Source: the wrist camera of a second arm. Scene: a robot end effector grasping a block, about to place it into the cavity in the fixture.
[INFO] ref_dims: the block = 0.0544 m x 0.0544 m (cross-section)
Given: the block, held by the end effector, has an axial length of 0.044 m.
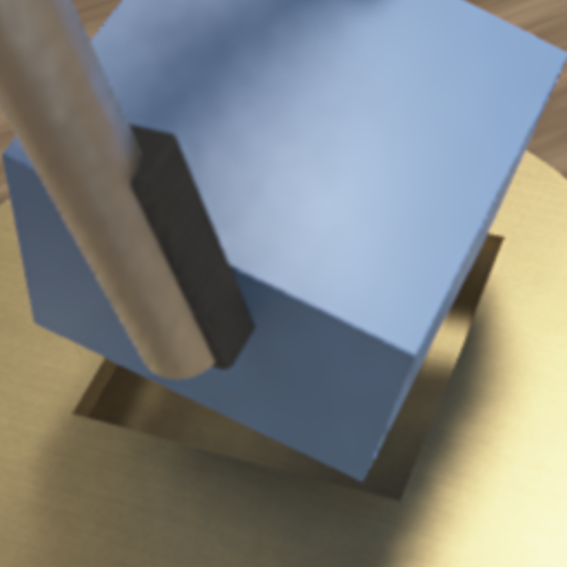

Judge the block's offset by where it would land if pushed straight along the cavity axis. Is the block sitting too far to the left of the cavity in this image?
Yes

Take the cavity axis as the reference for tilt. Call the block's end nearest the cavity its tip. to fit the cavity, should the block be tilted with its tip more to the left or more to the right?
right

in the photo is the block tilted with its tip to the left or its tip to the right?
left

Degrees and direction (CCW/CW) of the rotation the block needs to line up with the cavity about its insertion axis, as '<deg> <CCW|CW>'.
4 CCW

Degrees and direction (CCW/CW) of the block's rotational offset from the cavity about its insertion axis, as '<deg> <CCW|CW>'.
4 CW

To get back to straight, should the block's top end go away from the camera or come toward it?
Away

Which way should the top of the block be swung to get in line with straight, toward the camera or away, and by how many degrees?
Away from the camera, 13°

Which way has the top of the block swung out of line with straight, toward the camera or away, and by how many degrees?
Toward the camera, 13°
